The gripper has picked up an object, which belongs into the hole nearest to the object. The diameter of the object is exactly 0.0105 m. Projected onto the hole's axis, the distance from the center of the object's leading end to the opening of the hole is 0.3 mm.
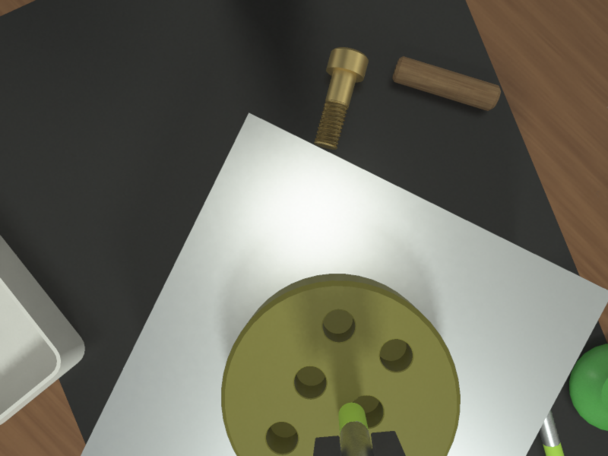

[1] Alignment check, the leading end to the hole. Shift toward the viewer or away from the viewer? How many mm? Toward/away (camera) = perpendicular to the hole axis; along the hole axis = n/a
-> Toward, 0.1 mm
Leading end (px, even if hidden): [351, 415]
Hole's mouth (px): [367, 411]
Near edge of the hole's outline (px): [364, 396]
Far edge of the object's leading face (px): [354, 427]
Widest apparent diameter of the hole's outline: 33 px
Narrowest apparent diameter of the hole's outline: 32 px
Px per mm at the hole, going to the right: 2.5
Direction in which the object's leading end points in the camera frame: [0.05, -0.05, 1.00]
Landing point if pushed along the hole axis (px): [351, 414]
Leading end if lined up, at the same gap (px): [367, 412]
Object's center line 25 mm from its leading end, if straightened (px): [356, 445]
